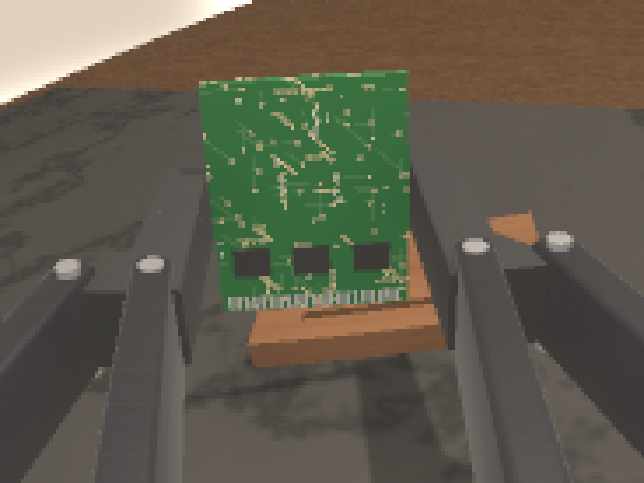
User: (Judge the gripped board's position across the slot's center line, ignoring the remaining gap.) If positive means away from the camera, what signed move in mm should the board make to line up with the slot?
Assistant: +16.0 mm
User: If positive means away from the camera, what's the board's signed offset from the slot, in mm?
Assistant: -16.0 mm
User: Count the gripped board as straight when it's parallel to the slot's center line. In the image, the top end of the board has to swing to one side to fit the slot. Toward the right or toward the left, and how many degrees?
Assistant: Toward the left, 9°
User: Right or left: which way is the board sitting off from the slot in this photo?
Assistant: left
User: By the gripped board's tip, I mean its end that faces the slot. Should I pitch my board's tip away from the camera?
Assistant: No.
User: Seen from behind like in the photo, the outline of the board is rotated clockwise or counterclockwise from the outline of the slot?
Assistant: counterclockwise
